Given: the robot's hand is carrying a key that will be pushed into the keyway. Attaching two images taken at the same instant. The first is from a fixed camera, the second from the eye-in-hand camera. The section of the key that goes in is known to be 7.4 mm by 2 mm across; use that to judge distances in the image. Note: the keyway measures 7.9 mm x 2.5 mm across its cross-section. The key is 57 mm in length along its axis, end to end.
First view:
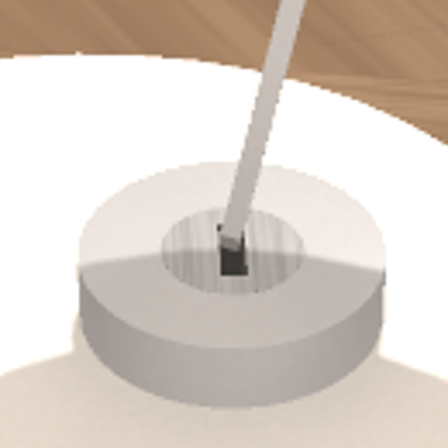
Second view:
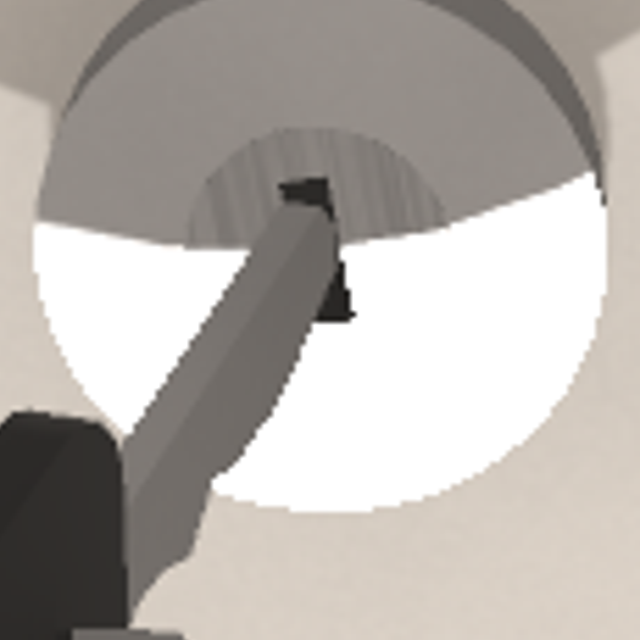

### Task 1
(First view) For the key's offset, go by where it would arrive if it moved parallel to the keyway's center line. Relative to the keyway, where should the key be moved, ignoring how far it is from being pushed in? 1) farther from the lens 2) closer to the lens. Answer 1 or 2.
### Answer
1

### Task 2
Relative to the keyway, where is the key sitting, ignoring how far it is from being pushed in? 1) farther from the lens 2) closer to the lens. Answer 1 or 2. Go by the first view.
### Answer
2

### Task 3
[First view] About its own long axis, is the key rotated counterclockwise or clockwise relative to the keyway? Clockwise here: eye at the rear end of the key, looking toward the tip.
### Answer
clockwise

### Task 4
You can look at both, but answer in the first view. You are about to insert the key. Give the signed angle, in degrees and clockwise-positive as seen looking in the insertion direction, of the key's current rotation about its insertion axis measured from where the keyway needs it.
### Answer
+12°

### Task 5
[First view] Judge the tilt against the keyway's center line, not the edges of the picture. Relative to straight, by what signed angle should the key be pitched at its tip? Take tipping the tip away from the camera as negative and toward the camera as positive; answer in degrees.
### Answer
-2°

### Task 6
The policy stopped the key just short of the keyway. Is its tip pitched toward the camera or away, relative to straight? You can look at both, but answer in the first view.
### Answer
Its tip is pitched toward the camera.

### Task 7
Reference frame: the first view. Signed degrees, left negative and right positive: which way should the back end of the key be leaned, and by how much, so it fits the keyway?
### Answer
-12°

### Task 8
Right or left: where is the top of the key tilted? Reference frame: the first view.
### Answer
right

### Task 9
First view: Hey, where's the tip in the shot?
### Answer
[229, 241]

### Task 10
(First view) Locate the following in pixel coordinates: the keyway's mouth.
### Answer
[232, 250]

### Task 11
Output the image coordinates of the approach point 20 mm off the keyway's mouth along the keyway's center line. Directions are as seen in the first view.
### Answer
[232, 70]

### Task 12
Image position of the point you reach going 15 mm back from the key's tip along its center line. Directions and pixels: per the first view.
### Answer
[265, 107]

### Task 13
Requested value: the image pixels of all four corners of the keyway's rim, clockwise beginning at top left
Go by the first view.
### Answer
[217, 225], [243, 224], [248, 275], [221, 276]

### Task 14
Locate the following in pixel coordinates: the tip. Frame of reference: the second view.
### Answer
[317, 246]

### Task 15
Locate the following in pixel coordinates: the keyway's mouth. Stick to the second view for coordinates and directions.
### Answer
[317, 251]

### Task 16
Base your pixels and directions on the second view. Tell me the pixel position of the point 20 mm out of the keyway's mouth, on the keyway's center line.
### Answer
[286, 424]

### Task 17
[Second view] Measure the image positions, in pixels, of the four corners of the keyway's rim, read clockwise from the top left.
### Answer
[278, 182], [326, 175], [356, 320], [308, 327]

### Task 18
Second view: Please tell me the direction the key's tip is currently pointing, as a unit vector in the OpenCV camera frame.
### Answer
[0.31, -0.35, 0.88]

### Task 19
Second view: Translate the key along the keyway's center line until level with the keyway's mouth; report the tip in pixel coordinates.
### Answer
[319, 232]

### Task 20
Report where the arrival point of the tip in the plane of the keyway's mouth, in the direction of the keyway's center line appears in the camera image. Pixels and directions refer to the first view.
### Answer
[229, 256]

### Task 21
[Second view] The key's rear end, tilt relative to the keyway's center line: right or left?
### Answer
left

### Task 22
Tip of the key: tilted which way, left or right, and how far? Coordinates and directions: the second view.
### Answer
11° to the right
